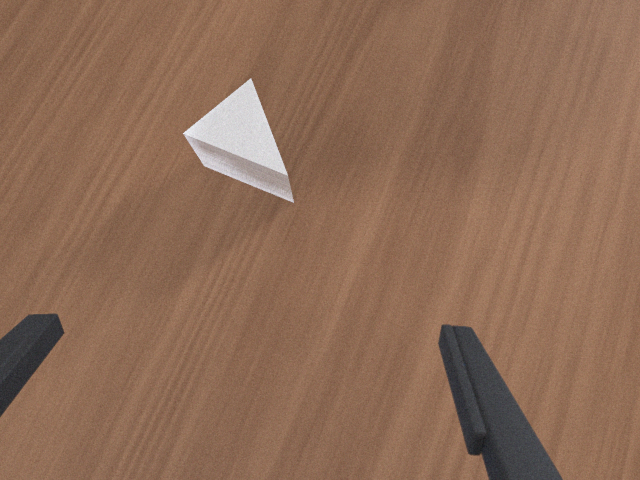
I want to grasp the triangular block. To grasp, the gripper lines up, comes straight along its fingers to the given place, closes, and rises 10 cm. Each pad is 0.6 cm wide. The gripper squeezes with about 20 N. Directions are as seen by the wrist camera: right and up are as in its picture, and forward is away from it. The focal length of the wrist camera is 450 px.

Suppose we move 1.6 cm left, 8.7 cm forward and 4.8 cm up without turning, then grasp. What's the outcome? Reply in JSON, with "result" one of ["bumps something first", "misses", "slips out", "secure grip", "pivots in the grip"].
{"result": "secure grip"}
